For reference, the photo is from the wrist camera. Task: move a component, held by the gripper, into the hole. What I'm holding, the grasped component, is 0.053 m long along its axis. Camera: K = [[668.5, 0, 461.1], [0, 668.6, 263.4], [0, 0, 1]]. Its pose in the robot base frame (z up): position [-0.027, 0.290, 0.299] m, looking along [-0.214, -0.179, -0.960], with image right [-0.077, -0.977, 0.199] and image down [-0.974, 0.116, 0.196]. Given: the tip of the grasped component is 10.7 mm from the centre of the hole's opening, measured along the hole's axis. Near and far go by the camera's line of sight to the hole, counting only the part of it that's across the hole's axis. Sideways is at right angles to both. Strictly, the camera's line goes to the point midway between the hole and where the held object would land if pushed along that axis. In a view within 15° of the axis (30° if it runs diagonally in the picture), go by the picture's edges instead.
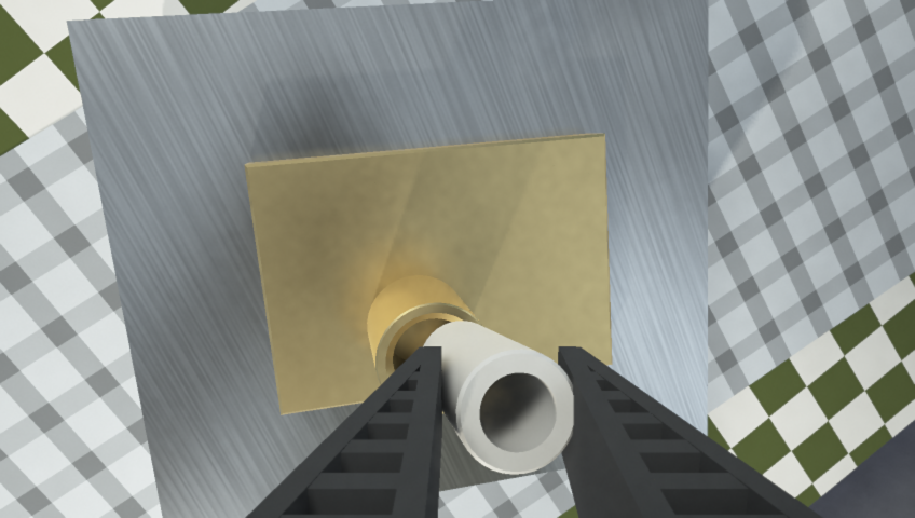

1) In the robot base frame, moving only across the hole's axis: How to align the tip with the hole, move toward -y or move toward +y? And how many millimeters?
+y, 4.7 mm
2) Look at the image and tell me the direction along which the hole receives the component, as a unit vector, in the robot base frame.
[0.00, 0.00, -1.00]
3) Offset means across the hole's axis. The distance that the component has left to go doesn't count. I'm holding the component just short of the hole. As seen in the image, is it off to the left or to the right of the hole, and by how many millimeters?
To the right, 5.4 mm
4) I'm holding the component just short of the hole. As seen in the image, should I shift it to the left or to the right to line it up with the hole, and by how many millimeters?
To the left, 5.4 mm
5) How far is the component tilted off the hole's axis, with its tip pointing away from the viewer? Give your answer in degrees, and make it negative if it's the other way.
11
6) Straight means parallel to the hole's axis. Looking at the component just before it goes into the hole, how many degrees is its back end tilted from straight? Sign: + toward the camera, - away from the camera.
+11°
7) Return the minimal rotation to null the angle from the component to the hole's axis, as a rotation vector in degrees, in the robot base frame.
[1, -11, 0]
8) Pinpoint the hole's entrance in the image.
(434, 360)
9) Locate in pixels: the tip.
(461, 362)
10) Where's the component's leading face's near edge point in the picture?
(441, 326)
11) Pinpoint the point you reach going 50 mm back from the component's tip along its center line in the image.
(513, 407)
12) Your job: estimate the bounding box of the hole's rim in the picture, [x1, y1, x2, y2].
[393, 320, 474, 399]
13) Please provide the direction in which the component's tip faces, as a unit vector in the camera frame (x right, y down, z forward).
[-0.17, 0.00, 0.99]
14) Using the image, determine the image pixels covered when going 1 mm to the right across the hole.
4.0
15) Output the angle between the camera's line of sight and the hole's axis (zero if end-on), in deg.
22°
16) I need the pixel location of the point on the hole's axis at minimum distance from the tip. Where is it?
(442, 375)
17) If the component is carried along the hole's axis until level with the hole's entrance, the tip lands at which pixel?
(452, 347)
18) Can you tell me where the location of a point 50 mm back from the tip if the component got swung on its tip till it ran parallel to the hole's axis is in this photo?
(522, 466)
